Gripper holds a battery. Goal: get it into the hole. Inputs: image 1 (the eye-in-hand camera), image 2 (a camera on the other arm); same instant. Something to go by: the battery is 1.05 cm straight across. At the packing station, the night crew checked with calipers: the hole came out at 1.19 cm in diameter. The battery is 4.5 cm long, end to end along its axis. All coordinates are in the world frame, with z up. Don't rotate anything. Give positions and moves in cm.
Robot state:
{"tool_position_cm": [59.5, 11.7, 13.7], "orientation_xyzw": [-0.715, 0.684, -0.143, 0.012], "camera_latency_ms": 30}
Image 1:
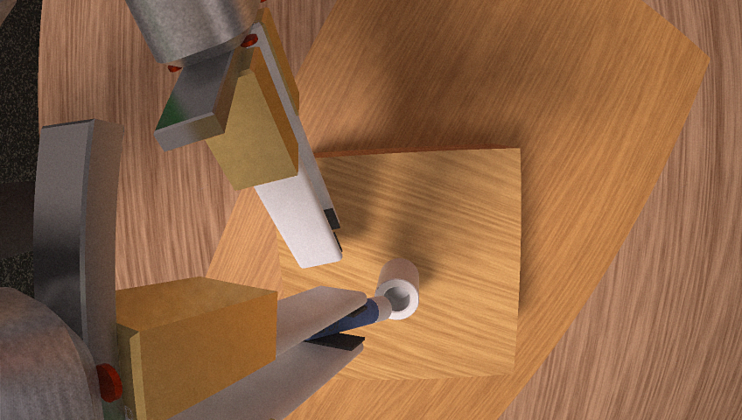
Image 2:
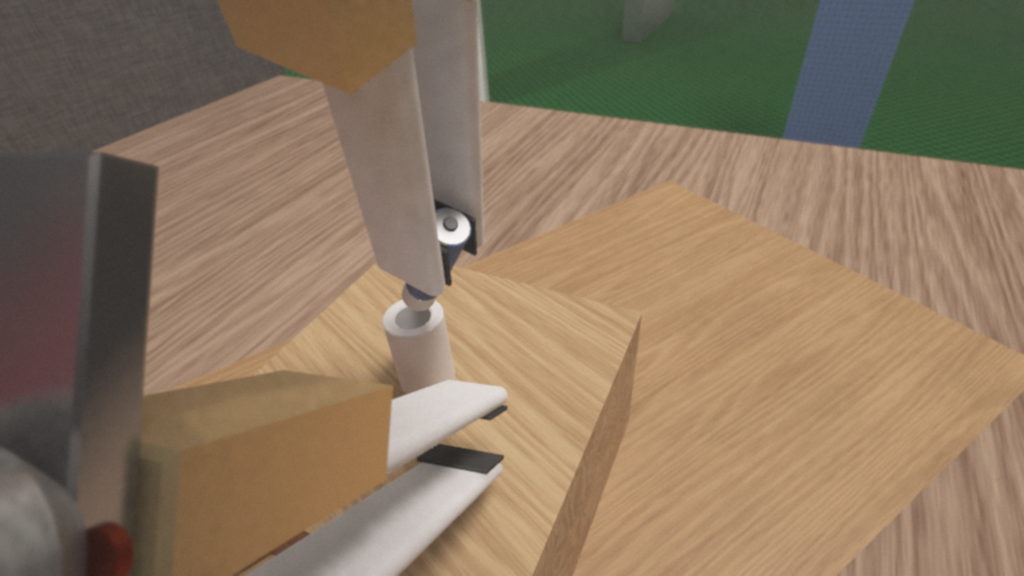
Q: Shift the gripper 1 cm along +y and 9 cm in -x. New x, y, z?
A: [50.5, 12.7, 13.7]

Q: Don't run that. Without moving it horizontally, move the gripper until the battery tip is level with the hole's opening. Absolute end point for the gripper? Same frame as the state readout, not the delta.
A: [59.5, 11.7, 12.6]
